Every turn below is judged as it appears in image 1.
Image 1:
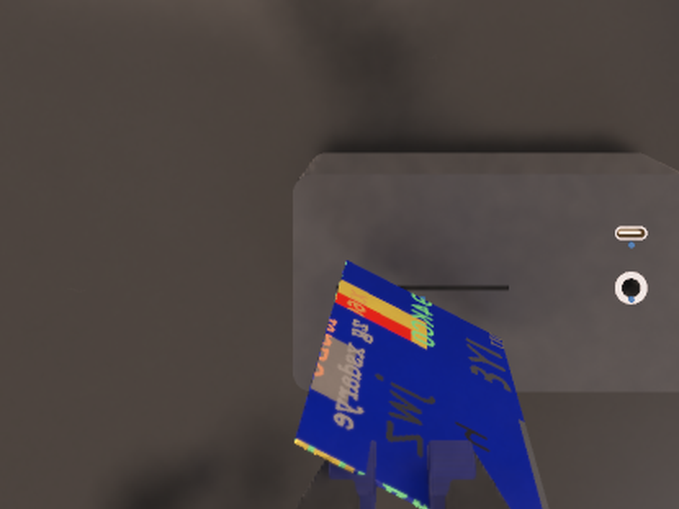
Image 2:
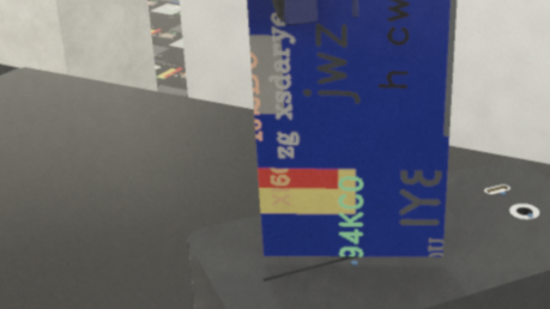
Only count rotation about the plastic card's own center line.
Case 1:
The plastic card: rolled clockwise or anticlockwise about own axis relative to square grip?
Clockwise
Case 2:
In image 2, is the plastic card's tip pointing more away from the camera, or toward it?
Away
